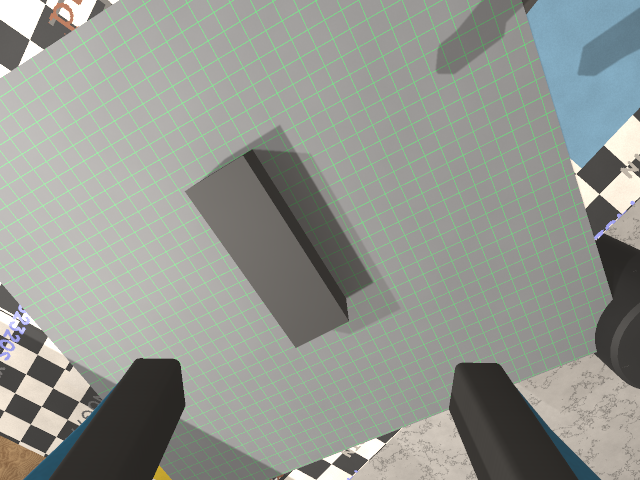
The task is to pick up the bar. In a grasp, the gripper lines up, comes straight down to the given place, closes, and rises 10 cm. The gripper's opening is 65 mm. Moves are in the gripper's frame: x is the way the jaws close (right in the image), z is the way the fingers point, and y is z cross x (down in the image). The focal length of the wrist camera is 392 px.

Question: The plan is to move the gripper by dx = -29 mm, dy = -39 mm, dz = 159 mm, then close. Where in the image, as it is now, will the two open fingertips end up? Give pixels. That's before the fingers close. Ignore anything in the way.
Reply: [216, 146] and [326, 147]

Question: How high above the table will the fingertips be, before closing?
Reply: 20 mm

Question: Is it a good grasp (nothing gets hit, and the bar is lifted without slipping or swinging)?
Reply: No

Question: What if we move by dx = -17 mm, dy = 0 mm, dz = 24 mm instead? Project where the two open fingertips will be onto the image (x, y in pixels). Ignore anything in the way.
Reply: [152, 329] and [369, 332]

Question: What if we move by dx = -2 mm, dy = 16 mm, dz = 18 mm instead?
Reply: [201, 386] and [419, 389]

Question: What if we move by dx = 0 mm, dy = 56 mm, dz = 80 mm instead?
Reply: [250, 367] and [385, 369]

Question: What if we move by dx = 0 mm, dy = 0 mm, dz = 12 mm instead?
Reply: [198, 352] and [437, 356]
